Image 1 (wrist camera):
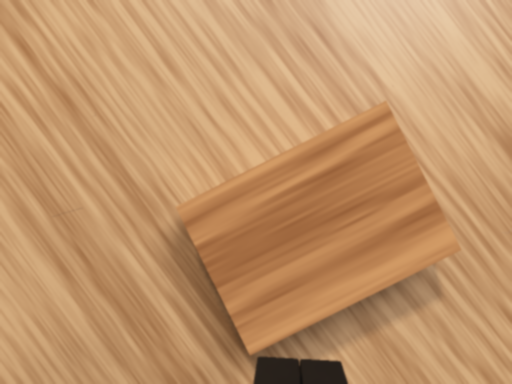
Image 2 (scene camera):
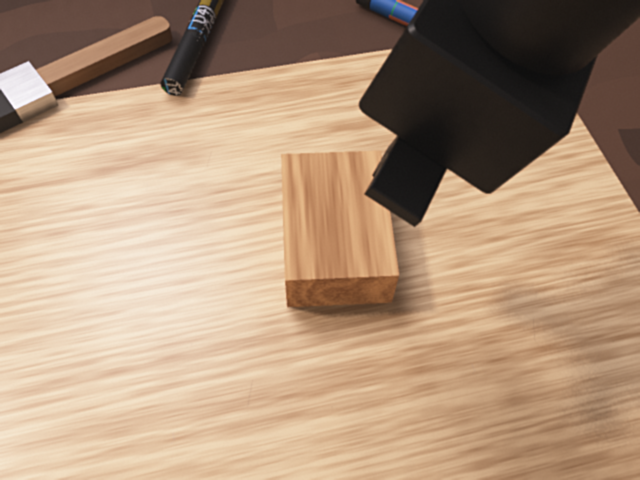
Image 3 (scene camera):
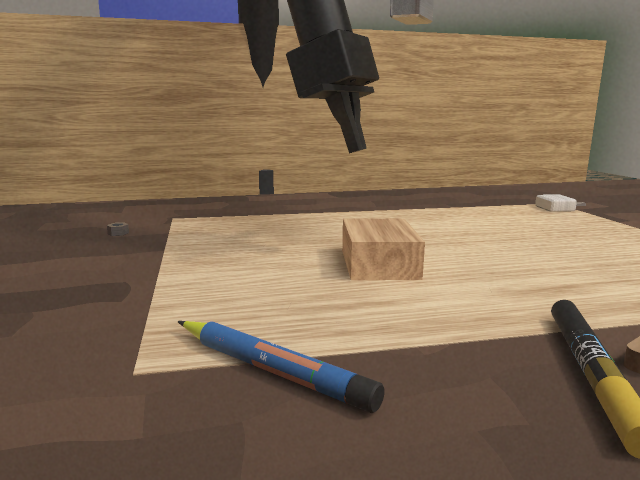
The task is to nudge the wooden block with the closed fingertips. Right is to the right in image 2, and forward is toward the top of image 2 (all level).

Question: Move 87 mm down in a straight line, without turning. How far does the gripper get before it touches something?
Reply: About 66 mm
